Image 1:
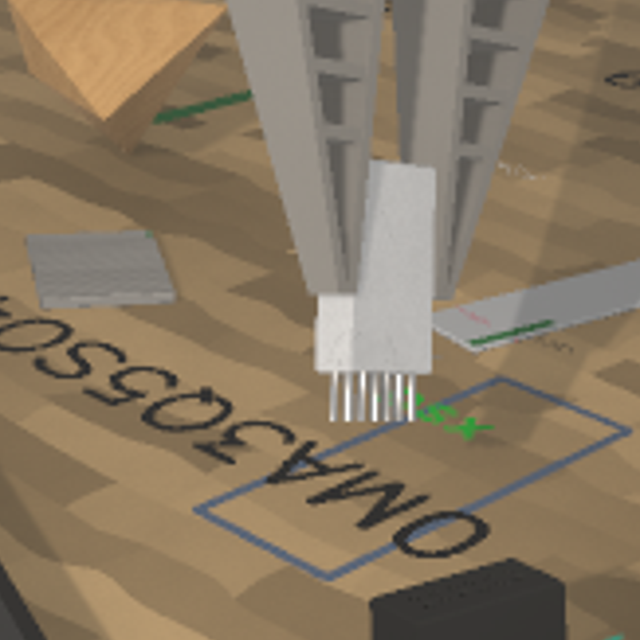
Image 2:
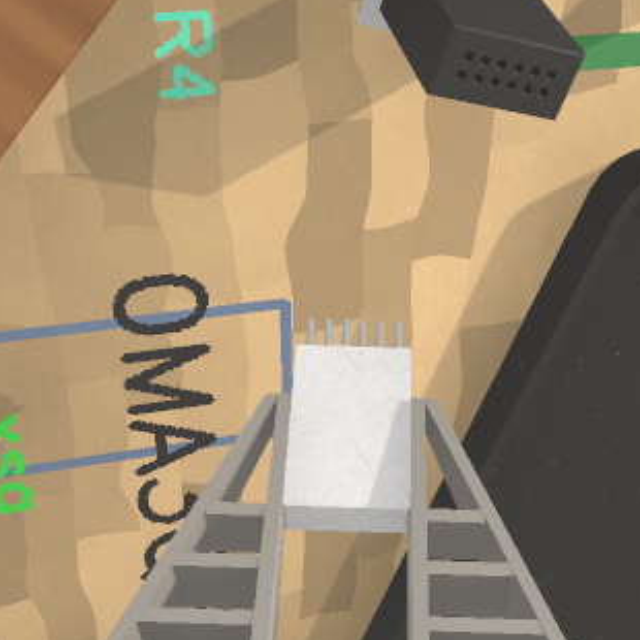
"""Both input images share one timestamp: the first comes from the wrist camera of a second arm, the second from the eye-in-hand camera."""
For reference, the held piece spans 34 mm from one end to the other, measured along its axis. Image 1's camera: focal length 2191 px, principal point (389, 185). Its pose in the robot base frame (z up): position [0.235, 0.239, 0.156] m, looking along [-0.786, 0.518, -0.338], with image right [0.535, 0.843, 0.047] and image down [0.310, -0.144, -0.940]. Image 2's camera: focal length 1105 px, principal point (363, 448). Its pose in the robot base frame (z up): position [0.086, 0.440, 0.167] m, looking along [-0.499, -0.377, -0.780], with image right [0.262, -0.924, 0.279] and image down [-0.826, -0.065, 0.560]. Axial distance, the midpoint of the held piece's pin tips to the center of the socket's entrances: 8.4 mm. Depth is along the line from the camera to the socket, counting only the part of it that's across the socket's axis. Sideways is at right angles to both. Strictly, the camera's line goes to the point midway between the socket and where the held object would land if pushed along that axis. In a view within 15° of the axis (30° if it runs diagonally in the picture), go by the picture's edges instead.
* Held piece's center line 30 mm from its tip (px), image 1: (378, 193)
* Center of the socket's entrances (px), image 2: (507, 75)
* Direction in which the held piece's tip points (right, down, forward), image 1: [-0.02, 1.00, -0.08]
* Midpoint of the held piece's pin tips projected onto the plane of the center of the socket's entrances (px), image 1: (376, 481)
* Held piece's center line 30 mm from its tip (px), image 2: (347, 493)
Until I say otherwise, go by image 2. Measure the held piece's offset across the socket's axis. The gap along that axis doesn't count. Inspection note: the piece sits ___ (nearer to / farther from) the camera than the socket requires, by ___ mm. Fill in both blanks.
Farther from, 20 mm
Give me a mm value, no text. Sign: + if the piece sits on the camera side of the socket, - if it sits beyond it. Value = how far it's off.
-20
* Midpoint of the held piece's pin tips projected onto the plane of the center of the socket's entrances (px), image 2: (342, 293)
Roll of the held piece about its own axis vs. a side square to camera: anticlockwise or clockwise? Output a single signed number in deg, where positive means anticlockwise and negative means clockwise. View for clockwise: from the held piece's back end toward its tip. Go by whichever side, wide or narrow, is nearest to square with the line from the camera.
1
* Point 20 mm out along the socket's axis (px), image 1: (460, 421)
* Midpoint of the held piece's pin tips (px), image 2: (354, 327)
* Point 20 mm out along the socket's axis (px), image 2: (559, 151)
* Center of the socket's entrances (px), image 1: (467, 588)
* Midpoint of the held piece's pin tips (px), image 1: (373, 420)
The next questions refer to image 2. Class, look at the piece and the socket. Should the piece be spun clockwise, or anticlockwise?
clockwise
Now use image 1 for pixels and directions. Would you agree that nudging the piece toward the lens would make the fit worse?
No
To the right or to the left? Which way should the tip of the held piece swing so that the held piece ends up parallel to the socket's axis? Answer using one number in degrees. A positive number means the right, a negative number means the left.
4
